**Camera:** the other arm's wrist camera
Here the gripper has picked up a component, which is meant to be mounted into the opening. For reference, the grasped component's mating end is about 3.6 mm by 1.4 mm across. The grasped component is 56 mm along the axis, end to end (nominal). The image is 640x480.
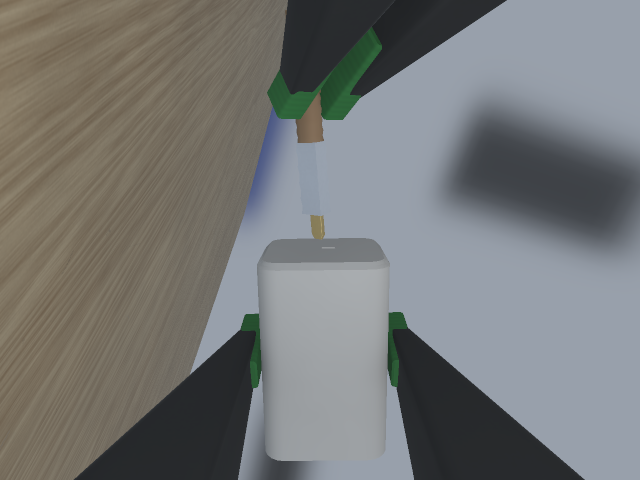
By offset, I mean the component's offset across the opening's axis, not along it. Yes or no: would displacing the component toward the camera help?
No
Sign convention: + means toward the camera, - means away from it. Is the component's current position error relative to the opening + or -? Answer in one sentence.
The error is +.
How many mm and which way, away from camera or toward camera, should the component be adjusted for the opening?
2.8 mm away from the camera.
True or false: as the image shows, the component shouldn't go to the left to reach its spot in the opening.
True
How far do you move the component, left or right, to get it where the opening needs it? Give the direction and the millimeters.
2.7 mm right
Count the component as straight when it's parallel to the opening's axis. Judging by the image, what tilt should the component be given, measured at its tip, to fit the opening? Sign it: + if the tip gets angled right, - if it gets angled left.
-4°
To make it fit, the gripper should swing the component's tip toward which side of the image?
Left
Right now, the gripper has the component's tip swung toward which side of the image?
Right
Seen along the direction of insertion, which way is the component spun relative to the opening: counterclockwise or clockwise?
It's spun clockwise.
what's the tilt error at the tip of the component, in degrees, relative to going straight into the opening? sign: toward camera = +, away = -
-6°
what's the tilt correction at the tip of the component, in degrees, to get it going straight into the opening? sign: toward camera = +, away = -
+6°
